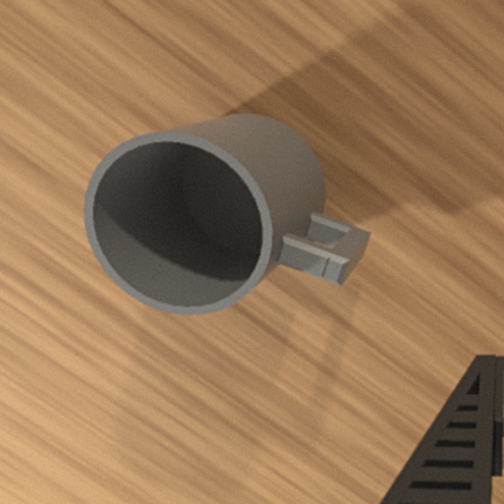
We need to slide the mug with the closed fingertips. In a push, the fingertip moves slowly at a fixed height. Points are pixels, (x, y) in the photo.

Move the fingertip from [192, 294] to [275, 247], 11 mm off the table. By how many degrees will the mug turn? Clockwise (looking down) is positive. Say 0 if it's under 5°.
-27
